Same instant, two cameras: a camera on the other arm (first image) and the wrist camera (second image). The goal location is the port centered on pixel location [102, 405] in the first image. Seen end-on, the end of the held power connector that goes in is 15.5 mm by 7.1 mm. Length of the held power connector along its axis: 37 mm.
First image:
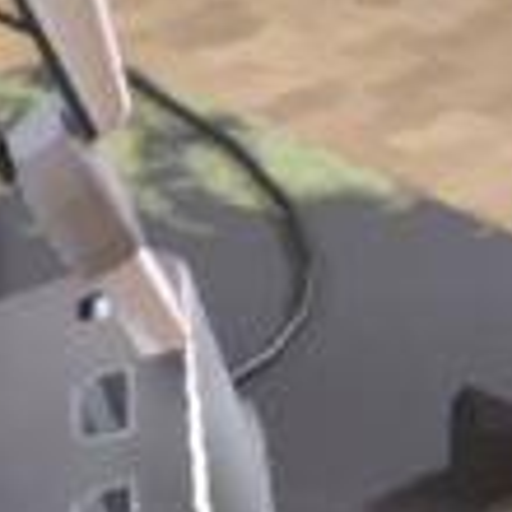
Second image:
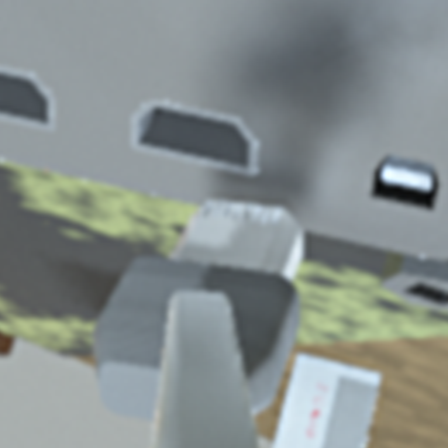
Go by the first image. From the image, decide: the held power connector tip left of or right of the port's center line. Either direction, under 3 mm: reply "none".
right

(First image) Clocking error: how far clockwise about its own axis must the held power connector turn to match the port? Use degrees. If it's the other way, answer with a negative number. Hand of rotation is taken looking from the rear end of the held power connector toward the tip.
+8

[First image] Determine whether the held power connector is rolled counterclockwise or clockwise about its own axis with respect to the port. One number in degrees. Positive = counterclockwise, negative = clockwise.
+8

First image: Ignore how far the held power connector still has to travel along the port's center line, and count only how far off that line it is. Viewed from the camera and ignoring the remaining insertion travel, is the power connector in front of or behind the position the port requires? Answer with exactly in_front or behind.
behind

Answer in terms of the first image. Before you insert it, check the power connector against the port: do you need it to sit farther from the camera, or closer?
Closer
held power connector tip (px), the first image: (159, 327)
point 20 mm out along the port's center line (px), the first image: (53, 292)
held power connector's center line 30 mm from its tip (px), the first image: (57, 165)
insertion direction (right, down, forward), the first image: [0.42, 0.78, 0.47]
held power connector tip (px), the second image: (246, 225)
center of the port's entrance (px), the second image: (194, 135)
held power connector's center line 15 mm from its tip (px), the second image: (217, 288)
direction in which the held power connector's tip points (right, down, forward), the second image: [0.28, -0.50, 0.82]
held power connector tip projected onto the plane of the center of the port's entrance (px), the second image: (254, 205)
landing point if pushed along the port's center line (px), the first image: (168, 350)
